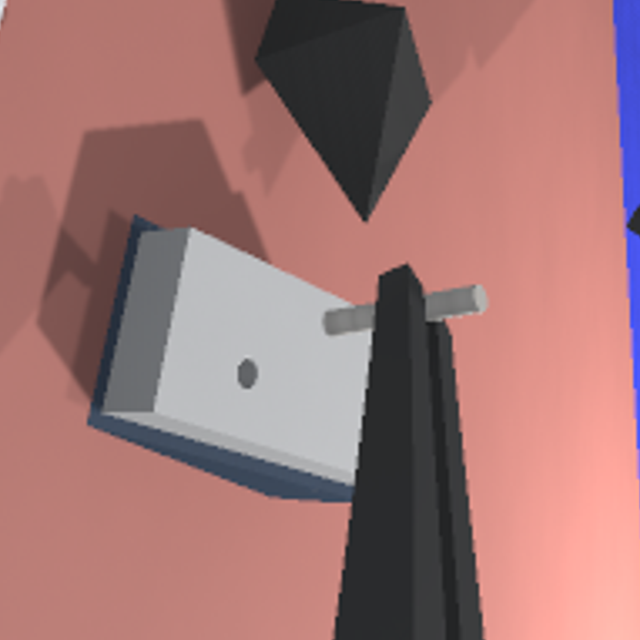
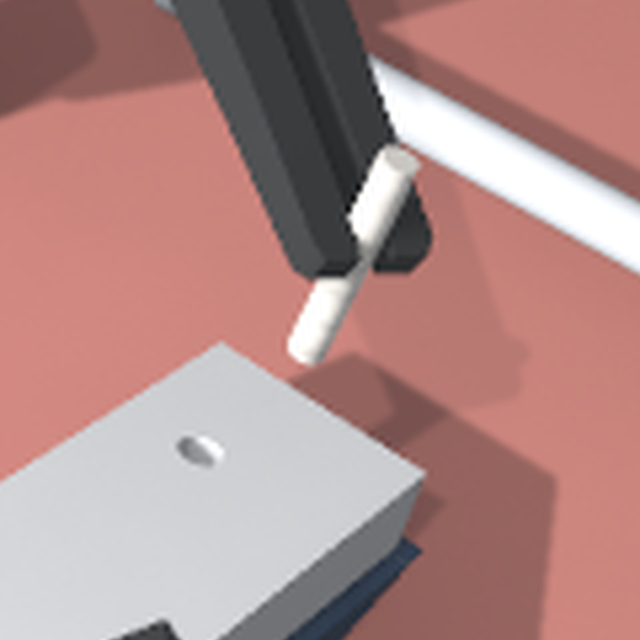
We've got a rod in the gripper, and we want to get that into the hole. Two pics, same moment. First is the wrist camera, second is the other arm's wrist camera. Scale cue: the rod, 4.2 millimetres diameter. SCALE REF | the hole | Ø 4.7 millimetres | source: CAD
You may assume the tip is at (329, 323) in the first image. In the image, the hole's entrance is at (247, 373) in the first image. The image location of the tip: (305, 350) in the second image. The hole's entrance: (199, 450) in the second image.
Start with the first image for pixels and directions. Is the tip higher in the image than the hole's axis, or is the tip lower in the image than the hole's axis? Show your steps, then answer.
Tip at (329, 323), hole at (247, 373)
Gap along the axis ≈ 17.3 mm
Pushed straight in, it lands at (246, 328)
Its miss has a component of 45.0 px up in the image
Scale that way ≈ 6.24 px/mm
Offset = 45.0 / 6.24 = 7.2 mm
Answer: higher
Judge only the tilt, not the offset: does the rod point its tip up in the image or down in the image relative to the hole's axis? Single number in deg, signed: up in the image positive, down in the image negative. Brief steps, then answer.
Tip at (329, 323)
20 mm back along its center line: (441, 305)
If it were straight, that would be at (436, 318)
The difference has a component of 13.1 px up in the image
At about 6.84 px/mm, that's 13.1 / 6.84 = 1.9 mm
Its rear end leans asin(1.9 / 20) = 5° that way, so its tip points down in the image
Answer: -5
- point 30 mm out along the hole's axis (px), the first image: (398, 369)
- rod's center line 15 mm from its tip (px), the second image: (357, 246)
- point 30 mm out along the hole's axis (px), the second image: (276, 227)
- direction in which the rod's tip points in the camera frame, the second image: [-0.33, 0.73, 0.61]
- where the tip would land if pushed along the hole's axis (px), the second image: (260, 476)
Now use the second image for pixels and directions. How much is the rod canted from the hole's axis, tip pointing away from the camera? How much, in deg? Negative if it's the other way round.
5
